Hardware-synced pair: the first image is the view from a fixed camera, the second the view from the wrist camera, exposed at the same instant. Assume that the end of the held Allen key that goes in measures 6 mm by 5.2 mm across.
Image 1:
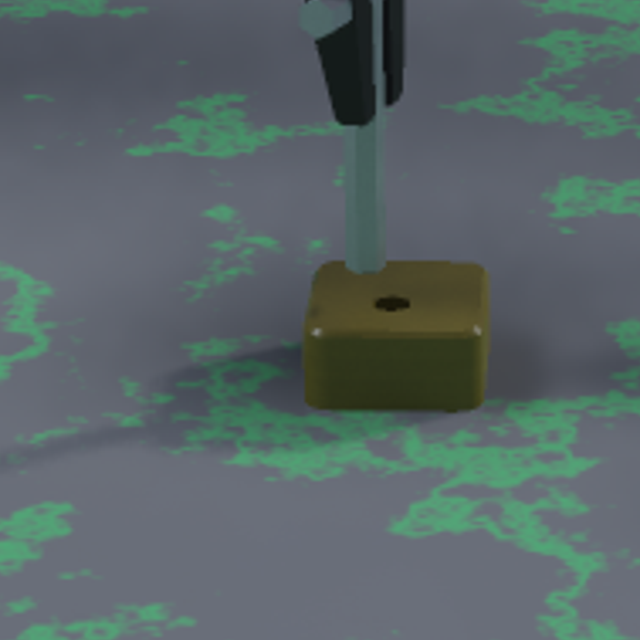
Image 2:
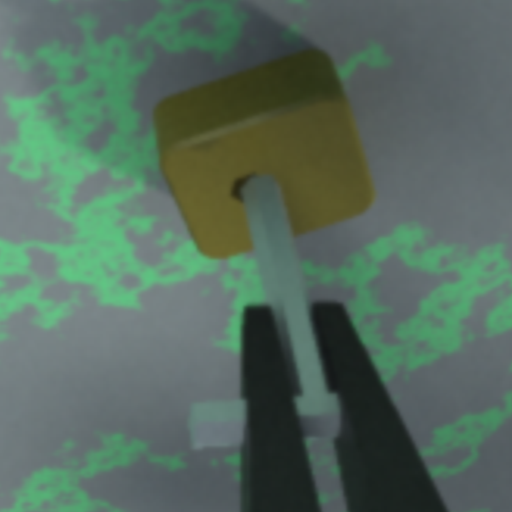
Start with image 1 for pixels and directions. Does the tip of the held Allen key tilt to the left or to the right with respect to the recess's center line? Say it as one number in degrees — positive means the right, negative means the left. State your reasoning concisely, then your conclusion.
Tip at (365, 269)
20 mm back along its center line: (364, 141)
If it were straight, that would be at (364, 141)
The difference has a component of 0.0 px to the right
At about 6.8 px/mm, that's 0.0 / 6.8 = 0.0 mm
Its rear end leans asin(0.0 / 20) = 0° that way
Answer: 0

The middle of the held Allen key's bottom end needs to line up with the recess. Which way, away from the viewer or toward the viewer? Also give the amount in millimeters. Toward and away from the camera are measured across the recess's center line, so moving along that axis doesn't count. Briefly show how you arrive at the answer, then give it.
Image 1: tip at (365, 269), recess at (391, 303)
Image 2: tip at (260, 187), recess at (249, 188)
Let g be the gap along the axis, d the offset away from image 1's camera, and s the offset to the right in image 1
s ≈ -3.8 mm
In image 1 it looks 5.2 mm out along the axis: 0.93 g + 0.37 d = 5.2
In image 2 it looks 1.7 mm across the axis (right is positive): 0.99 d + 0.17 s = 1.7
Solving: g = 4.6 mm, d = 2.4 mm
Answer: toward, 2.4 mm

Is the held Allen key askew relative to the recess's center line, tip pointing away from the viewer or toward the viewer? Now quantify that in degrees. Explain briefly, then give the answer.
Tip at (365, 269)
20 mm back along its center line: (364, 141)
If it were straight, that would be at (364, 141)
The difference has a component of 0.0 px away from the viewer
At about 2.26 px/mm, that's 0.0 / 2.26 = 0.0 mm
Its rear end leans asin(0.0 / 20) = 0° that way
Answer: 0°

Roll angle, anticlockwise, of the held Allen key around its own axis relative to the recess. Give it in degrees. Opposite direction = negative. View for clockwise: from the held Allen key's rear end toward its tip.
-21
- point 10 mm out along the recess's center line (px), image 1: (390, 240)
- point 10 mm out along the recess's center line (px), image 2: (259, 233)
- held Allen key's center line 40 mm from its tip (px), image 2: (310, 399)
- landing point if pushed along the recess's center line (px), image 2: (255, 167)
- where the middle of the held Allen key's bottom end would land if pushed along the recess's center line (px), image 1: (366, 298)
